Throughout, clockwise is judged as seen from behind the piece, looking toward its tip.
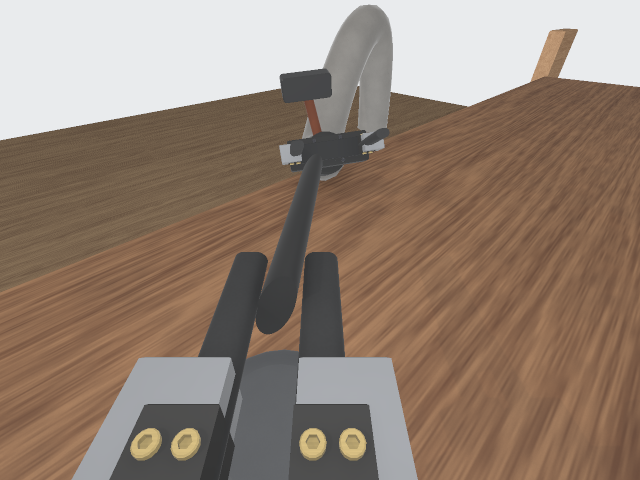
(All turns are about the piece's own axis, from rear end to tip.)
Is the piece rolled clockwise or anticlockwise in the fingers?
clockwise

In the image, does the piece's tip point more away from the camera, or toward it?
away

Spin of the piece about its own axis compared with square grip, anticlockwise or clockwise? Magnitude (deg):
clockwise, 20.0°
